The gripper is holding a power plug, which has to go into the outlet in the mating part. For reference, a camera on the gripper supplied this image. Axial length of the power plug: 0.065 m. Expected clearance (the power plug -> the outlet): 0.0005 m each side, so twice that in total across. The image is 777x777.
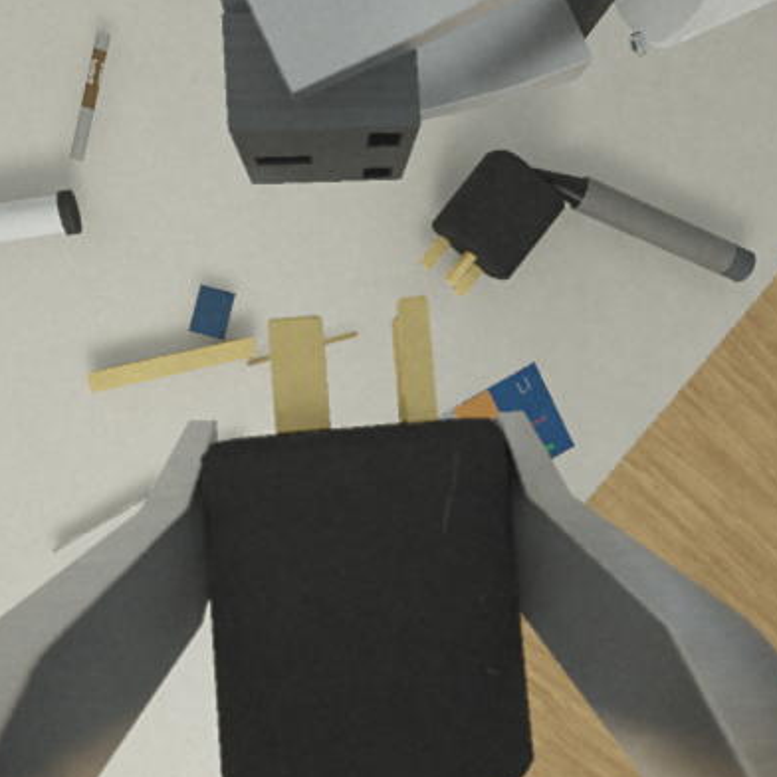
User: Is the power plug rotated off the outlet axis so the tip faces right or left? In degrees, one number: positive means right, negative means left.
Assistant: -1

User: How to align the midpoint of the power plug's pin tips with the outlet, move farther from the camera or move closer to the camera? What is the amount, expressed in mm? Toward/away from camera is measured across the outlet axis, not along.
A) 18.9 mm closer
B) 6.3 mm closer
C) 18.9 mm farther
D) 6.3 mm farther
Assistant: C

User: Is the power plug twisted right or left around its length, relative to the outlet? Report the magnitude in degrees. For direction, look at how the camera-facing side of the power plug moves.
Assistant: left, 2°

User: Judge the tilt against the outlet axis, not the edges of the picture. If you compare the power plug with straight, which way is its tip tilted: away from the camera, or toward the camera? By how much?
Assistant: Away from the camera, 3 degrees

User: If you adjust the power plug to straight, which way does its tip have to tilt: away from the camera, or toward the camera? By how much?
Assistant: Toward the camera, 3 degrees
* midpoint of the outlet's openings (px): (326, 159)
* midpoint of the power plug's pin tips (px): (344, 314)
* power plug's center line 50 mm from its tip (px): (371, 649)
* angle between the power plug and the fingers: 61°
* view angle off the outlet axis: 75°
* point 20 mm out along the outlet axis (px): (333, 272)
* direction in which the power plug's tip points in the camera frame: [-0.09, -0.99, 0.08]
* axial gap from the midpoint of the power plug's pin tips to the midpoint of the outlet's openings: 28.8 mm
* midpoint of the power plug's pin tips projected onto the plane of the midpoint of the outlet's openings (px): (333, 127)
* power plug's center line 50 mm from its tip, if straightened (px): (364, 644)
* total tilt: 3°
